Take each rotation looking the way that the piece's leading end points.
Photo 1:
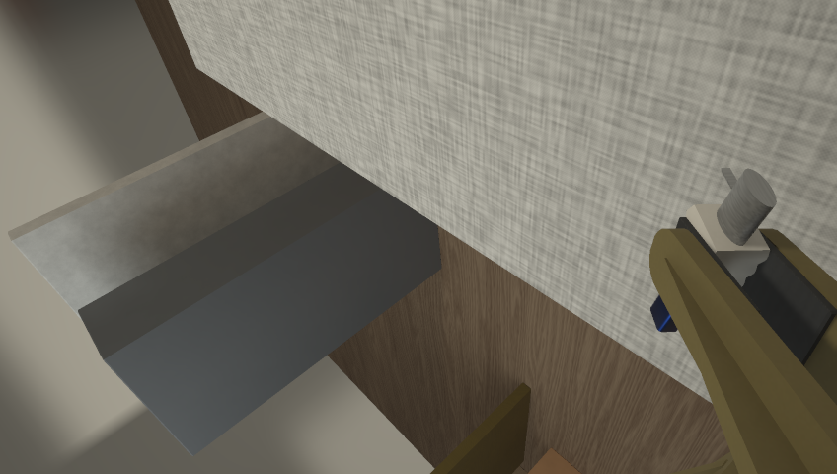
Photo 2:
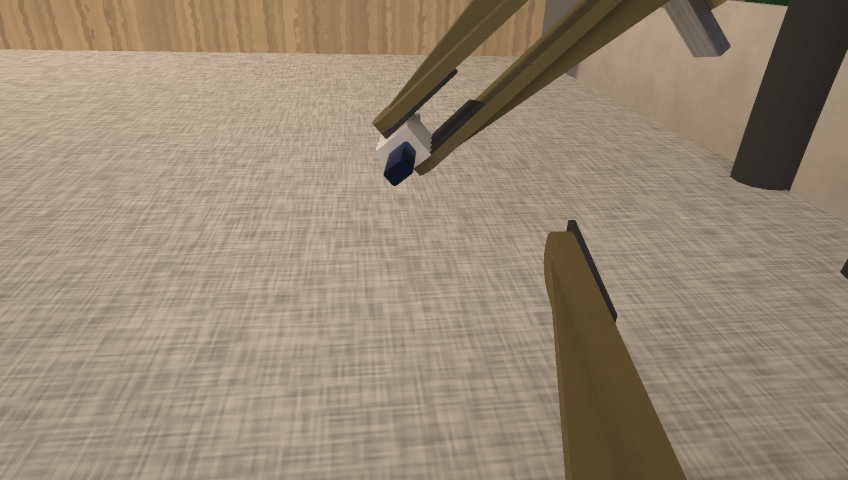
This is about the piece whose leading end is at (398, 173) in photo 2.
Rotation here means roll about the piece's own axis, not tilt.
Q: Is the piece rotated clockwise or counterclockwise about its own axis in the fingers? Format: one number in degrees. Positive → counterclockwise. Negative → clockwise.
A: +1.3

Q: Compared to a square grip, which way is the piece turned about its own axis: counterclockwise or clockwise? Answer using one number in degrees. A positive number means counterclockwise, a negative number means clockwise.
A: +1.3
